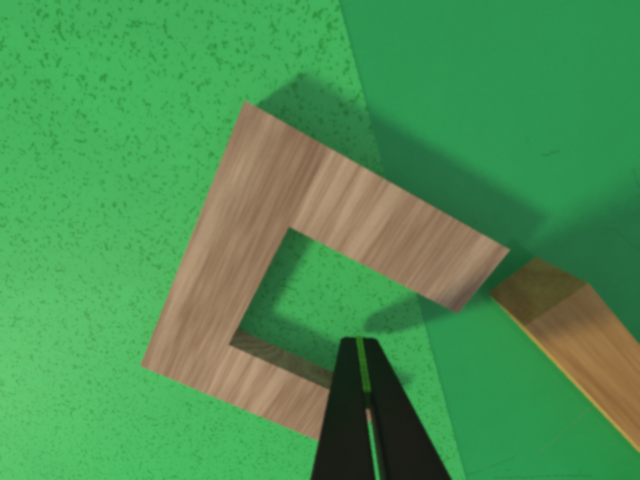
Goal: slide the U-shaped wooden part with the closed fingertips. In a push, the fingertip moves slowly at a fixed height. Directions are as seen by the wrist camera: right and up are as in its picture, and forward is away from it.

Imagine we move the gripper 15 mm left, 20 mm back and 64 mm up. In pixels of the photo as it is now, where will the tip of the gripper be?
(324, 178)

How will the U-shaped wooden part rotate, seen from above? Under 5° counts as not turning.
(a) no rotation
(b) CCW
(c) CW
b

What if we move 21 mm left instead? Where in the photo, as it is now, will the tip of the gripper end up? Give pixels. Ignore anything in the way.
(308, 343)
